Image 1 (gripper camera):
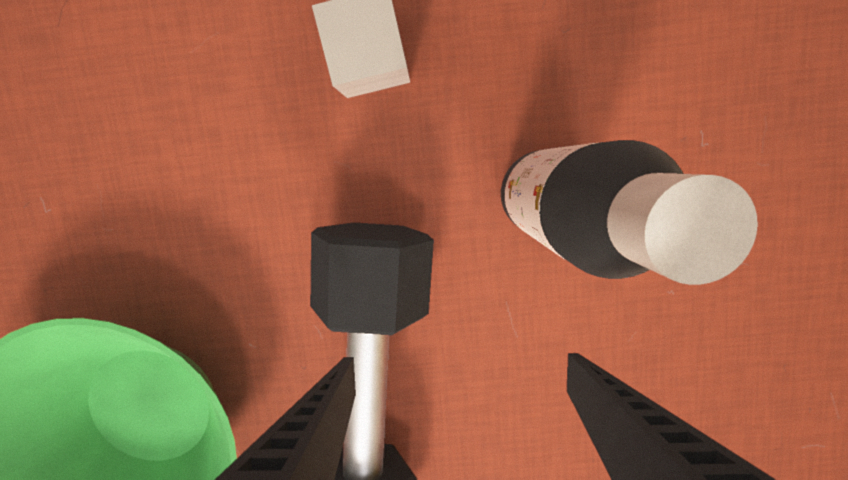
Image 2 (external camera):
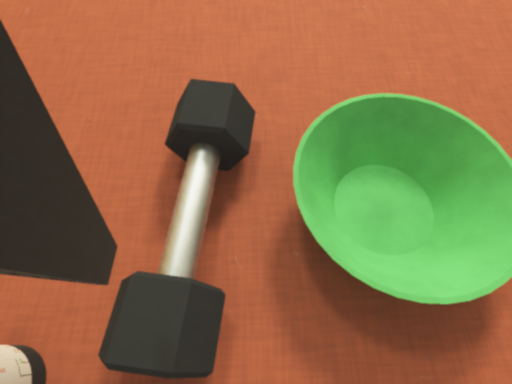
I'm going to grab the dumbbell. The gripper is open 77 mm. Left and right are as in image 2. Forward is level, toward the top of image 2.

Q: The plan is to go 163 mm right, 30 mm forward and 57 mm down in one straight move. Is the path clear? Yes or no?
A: Yes
